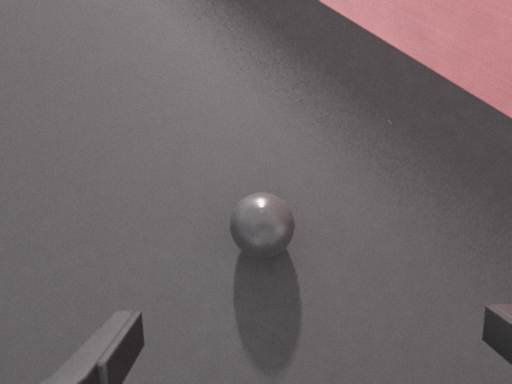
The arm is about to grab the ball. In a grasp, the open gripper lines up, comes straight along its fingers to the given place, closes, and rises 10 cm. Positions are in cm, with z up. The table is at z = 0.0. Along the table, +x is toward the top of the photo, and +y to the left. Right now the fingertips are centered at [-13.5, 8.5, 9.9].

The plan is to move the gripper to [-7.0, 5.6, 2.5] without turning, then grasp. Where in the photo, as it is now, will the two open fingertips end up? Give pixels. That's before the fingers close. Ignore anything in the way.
[254, 226] and [411, 223]

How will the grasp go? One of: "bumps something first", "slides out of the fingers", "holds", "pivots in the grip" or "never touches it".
bumps something first
